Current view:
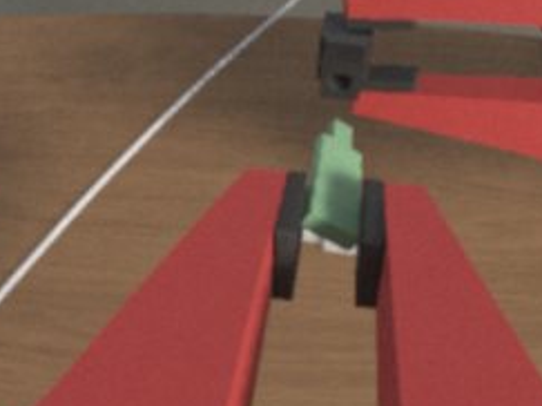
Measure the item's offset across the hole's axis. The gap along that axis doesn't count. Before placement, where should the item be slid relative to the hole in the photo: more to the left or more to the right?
It should be slid more to the left.
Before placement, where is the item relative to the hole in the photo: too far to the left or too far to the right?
It's too far to the right.
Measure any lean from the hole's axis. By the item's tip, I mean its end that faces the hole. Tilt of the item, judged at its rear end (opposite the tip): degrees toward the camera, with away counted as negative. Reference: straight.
7°
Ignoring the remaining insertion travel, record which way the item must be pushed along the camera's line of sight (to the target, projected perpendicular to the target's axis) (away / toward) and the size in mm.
Toward, 1 mm
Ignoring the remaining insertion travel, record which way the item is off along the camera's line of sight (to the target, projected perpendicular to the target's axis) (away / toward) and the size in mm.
Away, 1 mm
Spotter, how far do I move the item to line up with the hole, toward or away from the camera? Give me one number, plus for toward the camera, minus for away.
+1 mm
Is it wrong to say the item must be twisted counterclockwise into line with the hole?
No
